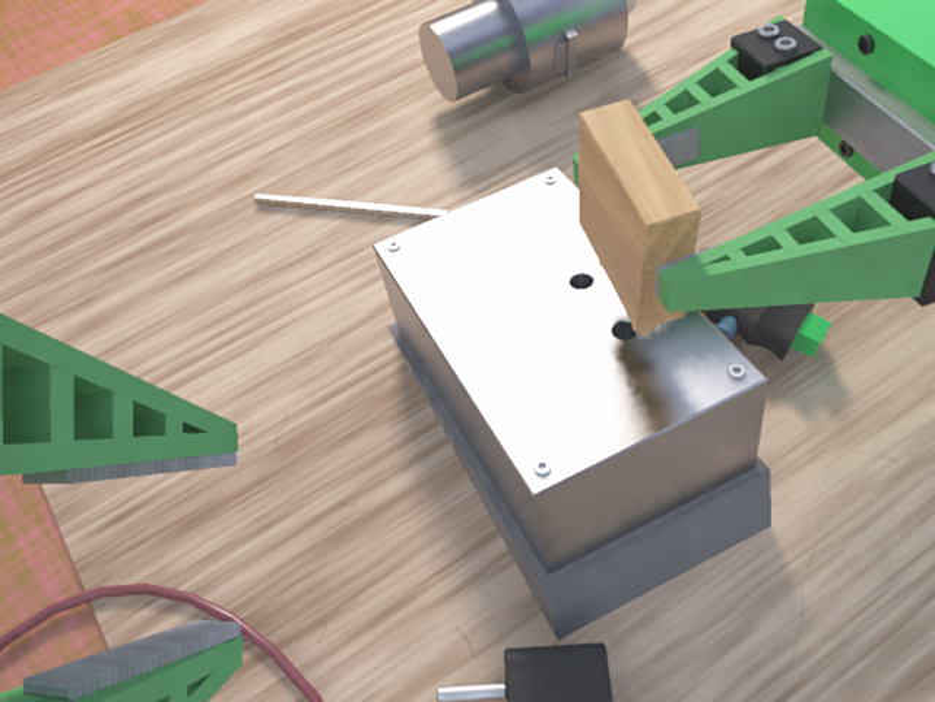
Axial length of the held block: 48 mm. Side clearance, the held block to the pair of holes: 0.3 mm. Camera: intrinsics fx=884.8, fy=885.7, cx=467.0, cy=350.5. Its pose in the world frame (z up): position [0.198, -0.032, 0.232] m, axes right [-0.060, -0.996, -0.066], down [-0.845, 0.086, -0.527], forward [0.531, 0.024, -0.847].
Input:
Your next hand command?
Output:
Tilt the held block's back end 4° to the left and 7° away from the viewer, pivoting on its leading end. Twist it 9° anticlockwise, as seen from its back end. Shift the held block 0.6 cm to the left and 0.6 cm away from the viewer. Then guide it straight in.
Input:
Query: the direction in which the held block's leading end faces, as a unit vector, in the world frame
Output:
[-0.05, -0.03, -1.00]
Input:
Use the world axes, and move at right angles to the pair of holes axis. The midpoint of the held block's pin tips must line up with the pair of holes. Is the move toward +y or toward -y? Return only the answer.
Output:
+y
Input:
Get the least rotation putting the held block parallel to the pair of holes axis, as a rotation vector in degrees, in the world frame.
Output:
[-3, 8, 0]
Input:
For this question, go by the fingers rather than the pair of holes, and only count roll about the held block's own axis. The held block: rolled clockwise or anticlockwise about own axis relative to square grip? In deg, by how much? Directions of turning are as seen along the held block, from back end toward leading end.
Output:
clockwise, 2°
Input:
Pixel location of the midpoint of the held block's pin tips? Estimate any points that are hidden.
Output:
(626, 293)
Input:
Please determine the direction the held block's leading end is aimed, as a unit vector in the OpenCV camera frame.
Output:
[0.10, 0.57, 0.82]
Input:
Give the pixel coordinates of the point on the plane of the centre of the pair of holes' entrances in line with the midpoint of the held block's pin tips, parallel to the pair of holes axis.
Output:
(627, 318)
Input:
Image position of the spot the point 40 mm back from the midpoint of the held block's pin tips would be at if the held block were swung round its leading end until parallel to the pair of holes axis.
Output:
(622, 169)
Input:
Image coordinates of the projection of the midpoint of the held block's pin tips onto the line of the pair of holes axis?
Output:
(600, 280)
